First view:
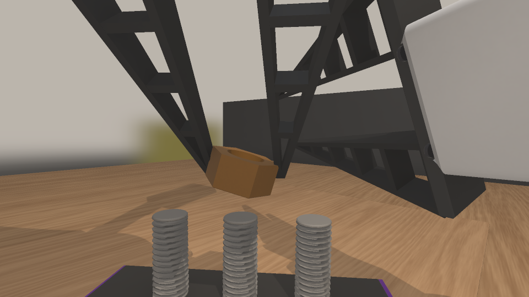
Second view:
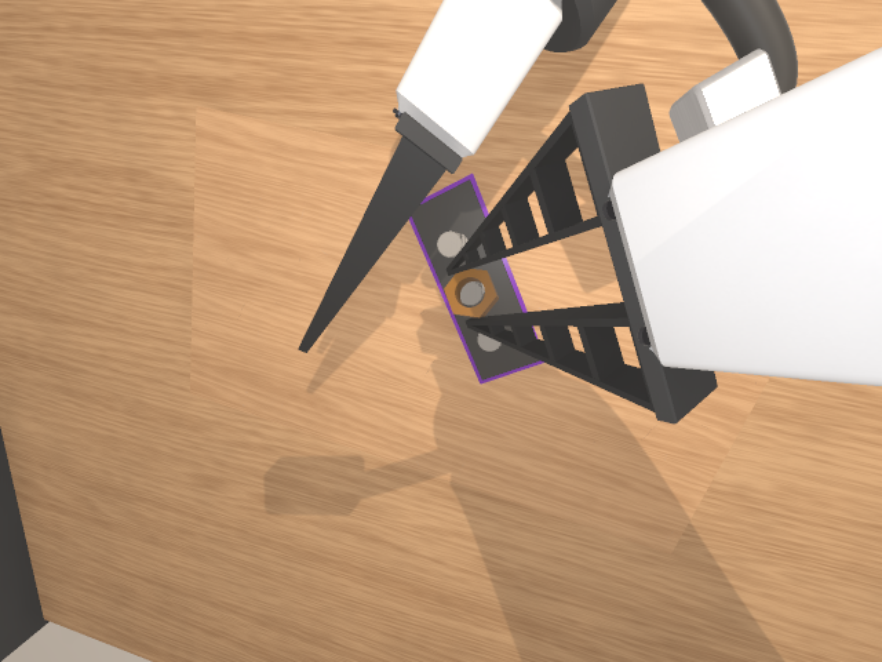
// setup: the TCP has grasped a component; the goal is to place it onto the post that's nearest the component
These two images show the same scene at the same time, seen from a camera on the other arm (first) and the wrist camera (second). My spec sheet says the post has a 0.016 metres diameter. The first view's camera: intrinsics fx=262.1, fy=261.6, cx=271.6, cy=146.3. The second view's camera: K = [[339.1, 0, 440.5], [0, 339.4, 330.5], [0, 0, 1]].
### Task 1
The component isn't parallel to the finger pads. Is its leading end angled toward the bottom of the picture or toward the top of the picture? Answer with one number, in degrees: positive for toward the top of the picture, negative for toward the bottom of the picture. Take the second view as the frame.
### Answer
-16
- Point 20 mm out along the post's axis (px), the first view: [240, 172]
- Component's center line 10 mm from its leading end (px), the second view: [470, 293]
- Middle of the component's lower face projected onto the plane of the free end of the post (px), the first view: [237, 219]
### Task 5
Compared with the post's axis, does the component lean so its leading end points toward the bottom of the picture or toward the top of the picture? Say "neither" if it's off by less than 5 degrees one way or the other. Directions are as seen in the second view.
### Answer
Down
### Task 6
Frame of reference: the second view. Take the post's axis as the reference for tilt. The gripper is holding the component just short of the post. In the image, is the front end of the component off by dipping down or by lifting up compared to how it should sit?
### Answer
down
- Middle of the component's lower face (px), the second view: [474, 295]
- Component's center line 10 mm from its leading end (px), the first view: [243, 163]
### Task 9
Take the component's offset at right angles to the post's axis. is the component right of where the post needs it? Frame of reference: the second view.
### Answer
yes
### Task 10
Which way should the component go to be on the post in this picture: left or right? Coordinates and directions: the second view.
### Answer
left
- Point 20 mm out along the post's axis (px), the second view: [466, 298]
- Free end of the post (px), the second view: [469, 293]
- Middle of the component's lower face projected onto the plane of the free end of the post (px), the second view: [476, 292]
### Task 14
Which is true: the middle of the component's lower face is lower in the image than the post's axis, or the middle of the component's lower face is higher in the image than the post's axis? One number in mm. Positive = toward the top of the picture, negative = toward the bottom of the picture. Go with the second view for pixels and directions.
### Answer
1
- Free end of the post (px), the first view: [240, 216]
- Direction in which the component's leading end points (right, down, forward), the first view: [-0.28, 0.95, 0.10]
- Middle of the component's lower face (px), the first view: [237, 185]
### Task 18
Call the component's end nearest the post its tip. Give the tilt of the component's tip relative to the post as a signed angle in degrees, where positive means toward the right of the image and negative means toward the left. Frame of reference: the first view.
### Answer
-15°
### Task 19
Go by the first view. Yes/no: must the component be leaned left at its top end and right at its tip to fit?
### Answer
yes
